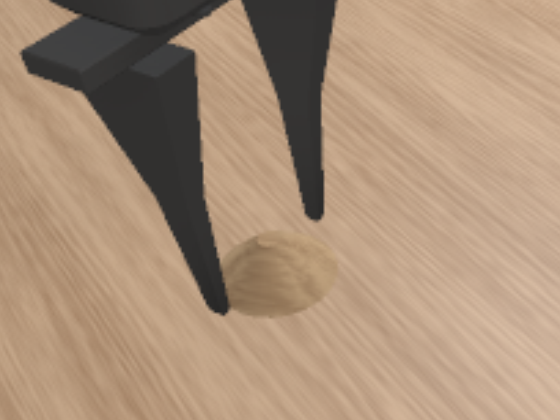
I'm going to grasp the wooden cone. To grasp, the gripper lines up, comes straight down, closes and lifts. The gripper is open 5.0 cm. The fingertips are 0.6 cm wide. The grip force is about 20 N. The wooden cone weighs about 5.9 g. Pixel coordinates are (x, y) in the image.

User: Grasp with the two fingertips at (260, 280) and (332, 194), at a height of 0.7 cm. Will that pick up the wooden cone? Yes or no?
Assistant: No
